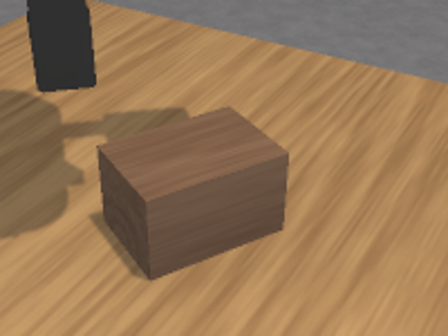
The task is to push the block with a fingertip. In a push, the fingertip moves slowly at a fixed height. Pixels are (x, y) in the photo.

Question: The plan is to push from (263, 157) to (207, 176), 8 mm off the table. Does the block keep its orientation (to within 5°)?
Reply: No
